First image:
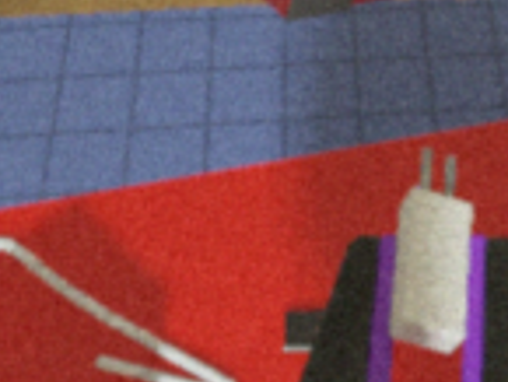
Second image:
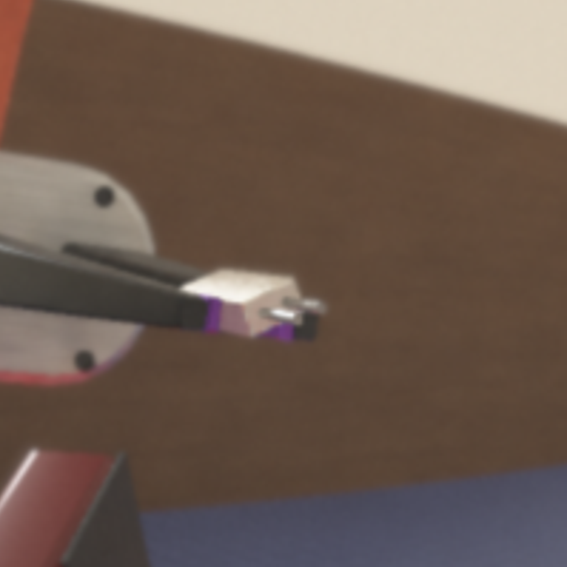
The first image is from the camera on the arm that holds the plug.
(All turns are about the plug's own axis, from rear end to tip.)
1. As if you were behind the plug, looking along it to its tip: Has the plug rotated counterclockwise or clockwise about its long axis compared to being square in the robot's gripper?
clockwise
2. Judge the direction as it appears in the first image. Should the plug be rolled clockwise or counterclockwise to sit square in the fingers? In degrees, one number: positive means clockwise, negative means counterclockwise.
-27
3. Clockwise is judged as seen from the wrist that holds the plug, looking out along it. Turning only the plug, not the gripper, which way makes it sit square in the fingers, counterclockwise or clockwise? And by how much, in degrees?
27° counterclockwise
